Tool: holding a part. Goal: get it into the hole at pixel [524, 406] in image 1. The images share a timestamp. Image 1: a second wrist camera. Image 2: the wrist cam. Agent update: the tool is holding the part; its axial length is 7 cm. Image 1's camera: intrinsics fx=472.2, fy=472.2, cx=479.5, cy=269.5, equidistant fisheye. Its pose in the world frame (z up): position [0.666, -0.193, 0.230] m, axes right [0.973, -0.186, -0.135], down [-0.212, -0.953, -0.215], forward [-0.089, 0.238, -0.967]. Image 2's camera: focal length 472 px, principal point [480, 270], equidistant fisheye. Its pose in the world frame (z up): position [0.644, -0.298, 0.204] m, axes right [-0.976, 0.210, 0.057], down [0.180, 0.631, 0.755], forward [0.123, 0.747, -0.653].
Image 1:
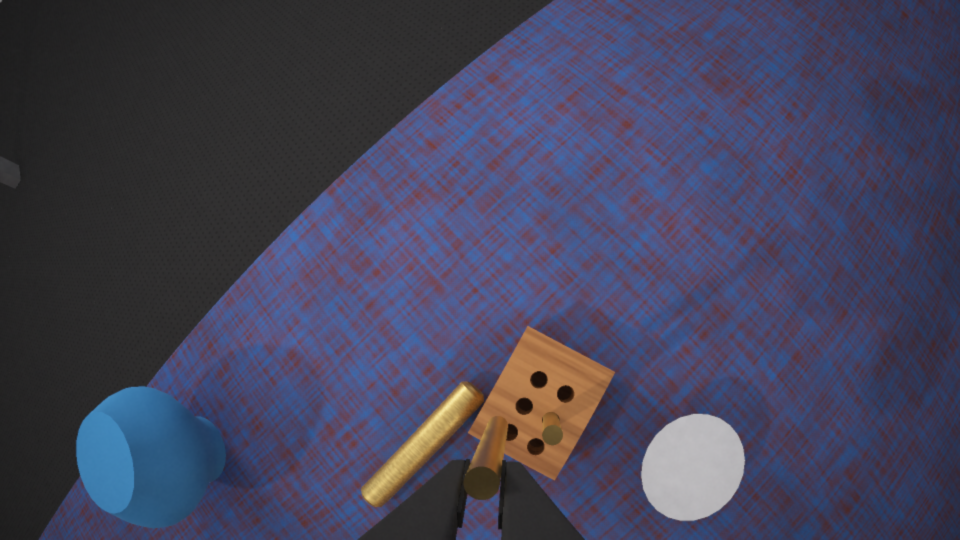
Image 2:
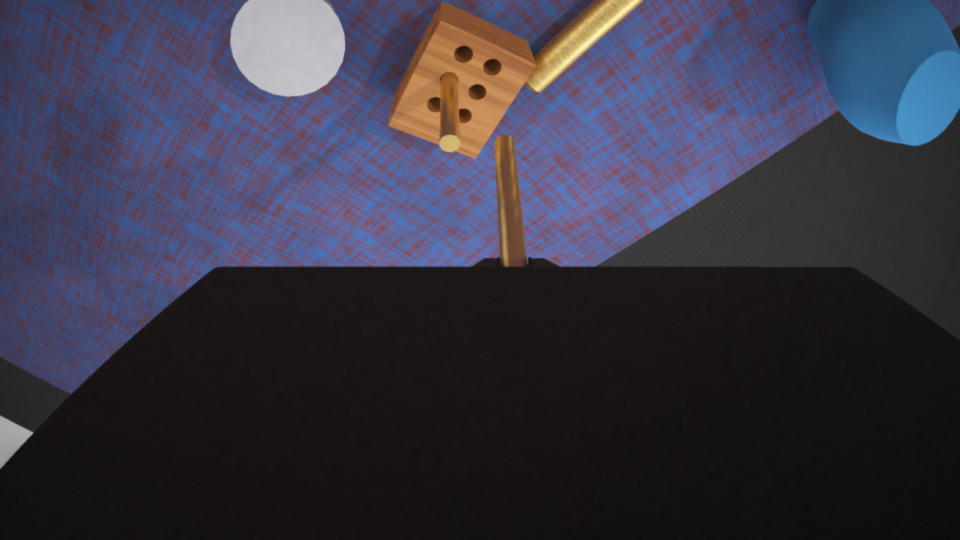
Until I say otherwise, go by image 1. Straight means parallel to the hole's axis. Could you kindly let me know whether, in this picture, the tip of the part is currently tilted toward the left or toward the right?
The tip is tilted toward the left.

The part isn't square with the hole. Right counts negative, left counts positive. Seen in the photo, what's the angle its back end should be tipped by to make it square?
3°

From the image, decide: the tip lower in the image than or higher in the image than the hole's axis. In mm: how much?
3.4 mm lower

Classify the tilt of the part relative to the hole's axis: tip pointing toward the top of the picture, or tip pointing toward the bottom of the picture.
up

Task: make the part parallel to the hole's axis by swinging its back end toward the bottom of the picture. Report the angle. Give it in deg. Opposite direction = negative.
-3
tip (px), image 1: [497, 425]
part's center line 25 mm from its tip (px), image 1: [493, 439]
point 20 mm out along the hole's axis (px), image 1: [521, 409]
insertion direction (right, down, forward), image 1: [0.14, 0.21, 0.97]
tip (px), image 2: [504, 143]
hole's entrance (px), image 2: [477, 92]
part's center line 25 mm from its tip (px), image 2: [508, 187]
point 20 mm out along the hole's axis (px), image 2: [480, 116]
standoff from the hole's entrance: 44.8 mm
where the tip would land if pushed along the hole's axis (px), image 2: [493, 84]
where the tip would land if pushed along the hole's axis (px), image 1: [508, 414]

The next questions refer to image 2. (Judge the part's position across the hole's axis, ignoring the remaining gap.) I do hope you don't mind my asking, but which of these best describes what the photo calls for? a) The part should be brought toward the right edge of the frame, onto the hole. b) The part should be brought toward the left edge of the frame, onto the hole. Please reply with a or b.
b

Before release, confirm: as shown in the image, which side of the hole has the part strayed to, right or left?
Right
